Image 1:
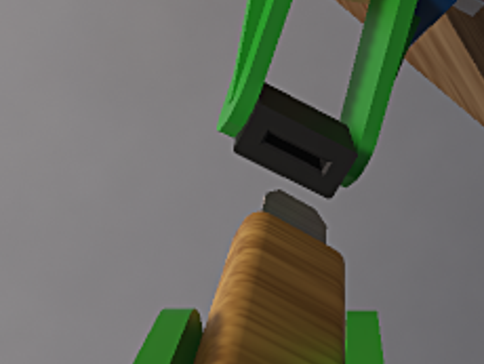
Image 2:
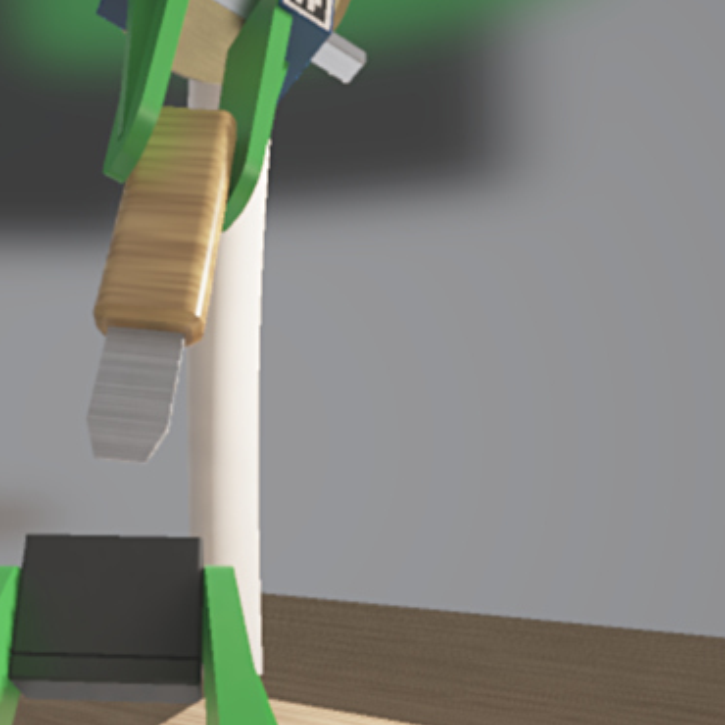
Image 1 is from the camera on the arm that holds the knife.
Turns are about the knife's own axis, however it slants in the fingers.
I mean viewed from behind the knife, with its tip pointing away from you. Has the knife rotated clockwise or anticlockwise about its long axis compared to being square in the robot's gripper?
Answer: clockwise
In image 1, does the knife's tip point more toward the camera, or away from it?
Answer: away
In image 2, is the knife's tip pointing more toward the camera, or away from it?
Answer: toward
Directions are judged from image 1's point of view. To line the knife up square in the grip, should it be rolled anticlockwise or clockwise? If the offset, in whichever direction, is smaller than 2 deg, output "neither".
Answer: anticlockwise
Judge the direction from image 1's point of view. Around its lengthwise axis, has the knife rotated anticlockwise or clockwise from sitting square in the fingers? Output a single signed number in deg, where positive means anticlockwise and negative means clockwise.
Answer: -30
